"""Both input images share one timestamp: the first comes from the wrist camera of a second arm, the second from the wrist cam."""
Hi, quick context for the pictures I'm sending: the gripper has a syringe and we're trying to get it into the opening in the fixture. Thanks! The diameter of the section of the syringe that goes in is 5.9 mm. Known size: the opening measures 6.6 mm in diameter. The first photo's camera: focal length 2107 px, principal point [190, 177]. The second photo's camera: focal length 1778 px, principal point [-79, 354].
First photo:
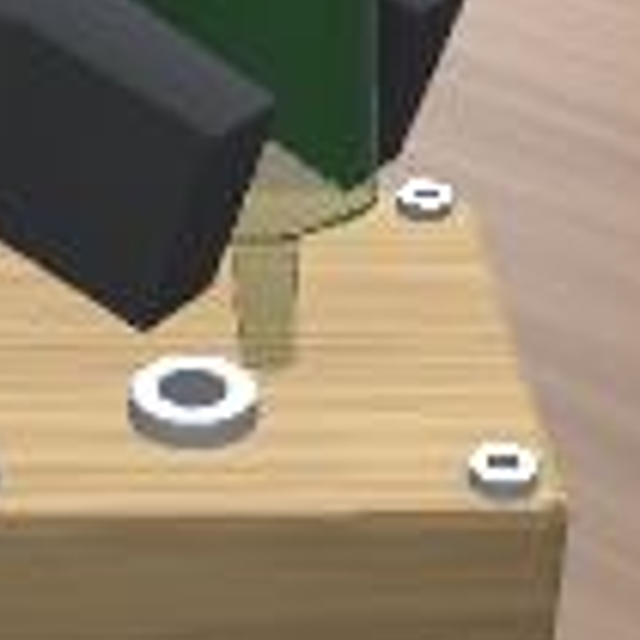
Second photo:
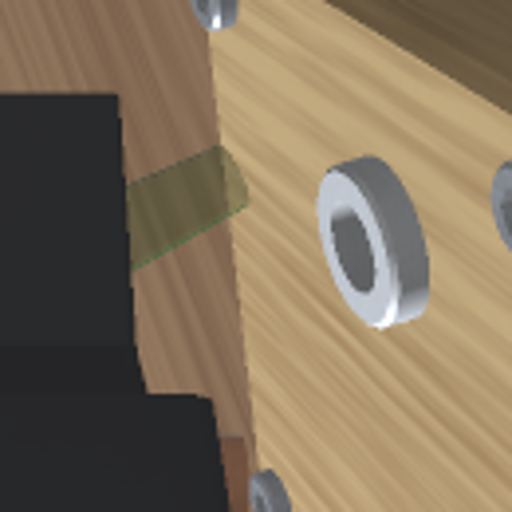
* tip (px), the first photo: [268, 361]
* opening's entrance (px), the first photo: [193, 388]
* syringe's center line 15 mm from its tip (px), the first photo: [262, 194]
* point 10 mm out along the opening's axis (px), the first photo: [195, 290]
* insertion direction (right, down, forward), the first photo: [-0.02, 0.89, 0.45]
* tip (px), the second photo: [231, 176]
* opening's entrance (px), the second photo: [352, 248]
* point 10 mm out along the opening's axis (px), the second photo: [217, 288]
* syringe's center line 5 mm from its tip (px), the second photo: [169, 207]
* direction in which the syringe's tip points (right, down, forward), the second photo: [0.89, -0.45, 0.09]
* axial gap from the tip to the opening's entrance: 6 mm
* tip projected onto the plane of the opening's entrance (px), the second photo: [307, 153]
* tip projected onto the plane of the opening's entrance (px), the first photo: [266, 417]
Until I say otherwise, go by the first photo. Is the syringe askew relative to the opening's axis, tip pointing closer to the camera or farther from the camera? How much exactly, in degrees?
10 degrees closer
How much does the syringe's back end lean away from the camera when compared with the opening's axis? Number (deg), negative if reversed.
10
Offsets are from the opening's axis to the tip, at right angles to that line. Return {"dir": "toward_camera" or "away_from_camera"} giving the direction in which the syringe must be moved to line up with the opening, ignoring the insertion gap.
{"dir": "away_from_camera"}
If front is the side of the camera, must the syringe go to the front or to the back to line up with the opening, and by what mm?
To the back, 4 mm.
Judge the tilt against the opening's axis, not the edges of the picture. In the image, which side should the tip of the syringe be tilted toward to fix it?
Left
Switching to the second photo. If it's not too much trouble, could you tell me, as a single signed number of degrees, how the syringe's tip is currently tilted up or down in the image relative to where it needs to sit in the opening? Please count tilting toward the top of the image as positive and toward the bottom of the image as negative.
+10°
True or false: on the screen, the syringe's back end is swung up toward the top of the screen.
False
